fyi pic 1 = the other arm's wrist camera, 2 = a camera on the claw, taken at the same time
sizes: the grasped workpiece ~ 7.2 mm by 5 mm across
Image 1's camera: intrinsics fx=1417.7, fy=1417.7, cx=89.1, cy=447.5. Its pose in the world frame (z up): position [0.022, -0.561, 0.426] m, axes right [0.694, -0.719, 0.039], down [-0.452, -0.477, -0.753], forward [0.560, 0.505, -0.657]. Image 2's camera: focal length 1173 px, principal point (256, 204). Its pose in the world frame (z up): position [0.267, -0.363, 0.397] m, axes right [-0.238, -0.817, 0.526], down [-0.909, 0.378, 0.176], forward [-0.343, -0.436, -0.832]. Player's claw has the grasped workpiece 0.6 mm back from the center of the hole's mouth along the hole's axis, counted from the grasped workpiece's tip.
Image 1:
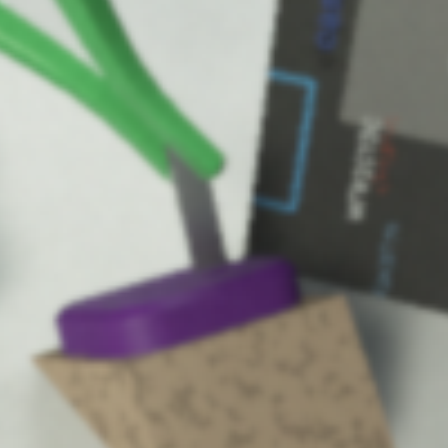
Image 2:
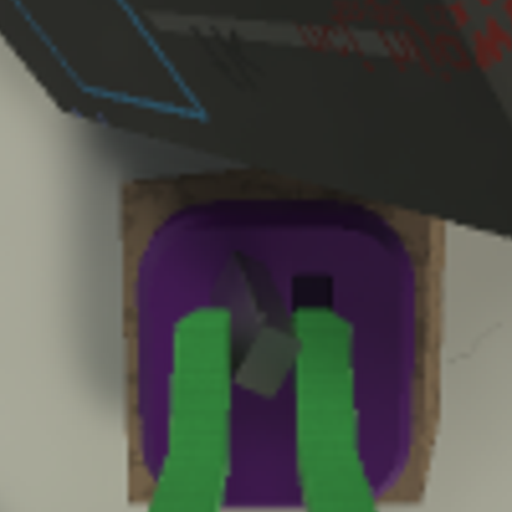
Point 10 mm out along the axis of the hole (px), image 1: (212, 217)
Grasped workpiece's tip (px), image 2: (238, 281)
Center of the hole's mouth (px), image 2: (312, 302)
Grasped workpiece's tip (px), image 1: (209, 264)

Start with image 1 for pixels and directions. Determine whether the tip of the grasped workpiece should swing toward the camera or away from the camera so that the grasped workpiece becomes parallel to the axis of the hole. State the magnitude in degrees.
Toward, 10 deg

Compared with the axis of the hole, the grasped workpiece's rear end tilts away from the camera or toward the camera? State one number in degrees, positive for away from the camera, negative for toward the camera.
-10
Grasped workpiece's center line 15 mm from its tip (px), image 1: (193, 189)
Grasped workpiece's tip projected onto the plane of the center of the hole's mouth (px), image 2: (238, 280)

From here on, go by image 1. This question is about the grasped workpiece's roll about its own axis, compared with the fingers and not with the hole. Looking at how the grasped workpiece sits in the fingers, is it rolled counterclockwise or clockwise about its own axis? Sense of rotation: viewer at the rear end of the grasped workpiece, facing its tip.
Clockwise
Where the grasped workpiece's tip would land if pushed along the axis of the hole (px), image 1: (210, 267)
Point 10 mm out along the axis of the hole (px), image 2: (315, 326)

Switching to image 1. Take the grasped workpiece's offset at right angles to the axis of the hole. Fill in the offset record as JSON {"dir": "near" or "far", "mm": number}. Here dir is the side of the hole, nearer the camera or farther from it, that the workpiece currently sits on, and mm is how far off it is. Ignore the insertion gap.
{"dir": "far", "mm": 9.6}

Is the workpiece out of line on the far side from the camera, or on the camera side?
On the far side from the camera, 9.6 mm.
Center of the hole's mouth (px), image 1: (223, 270)

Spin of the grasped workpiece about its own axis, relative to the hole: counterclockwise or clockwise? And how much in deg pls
Clockwise, 29 deg
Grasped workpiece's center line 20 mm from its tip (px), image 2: (262, 346)
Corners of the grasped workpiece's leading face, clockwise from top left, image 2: (234, 249), (268, 265), (241, 313), (207, 297)
